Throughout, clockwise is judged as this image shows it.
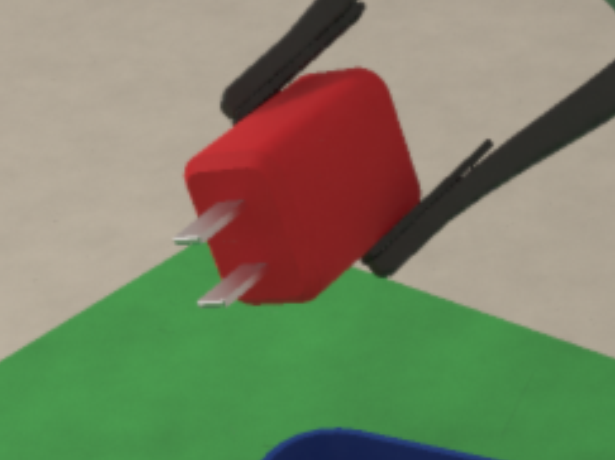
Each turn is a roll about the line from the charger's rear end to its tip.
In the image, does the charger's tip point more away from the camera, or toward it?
Toward
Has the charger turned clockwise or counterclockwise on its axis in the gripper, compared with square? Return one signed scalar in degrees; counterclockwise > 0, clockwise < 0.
-32
